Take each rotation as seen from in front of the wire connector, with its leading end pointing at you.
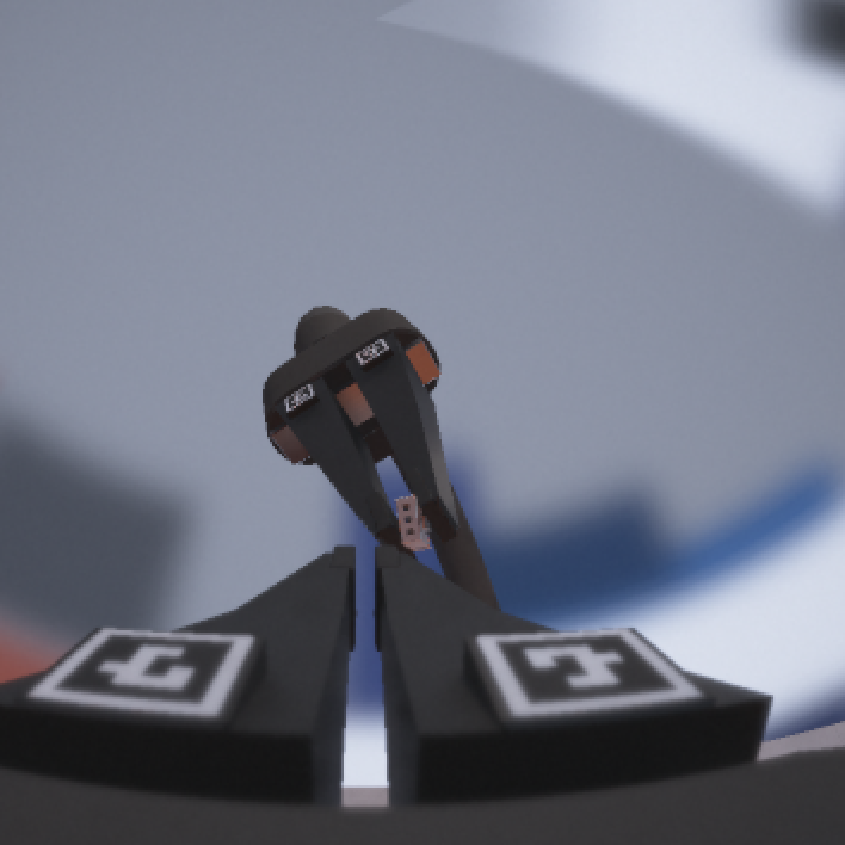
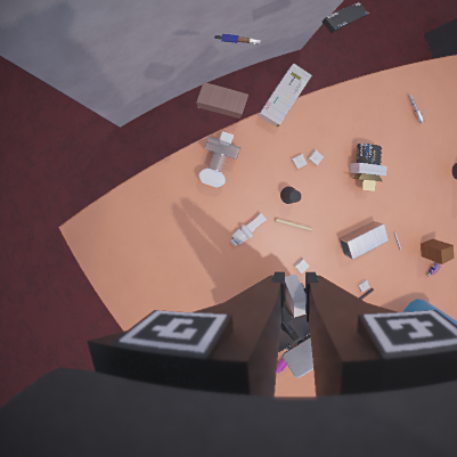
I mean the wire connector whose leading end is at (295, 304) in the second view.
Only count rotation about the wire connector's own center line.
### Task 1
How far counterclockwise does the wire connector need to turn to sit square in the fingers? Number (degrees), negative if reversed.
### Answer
19.5
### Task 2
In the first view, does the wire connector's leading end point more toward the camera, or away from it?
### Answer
toward
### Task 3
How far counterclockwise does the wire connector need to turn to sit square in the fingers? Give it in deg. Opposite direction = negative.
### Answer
19.5
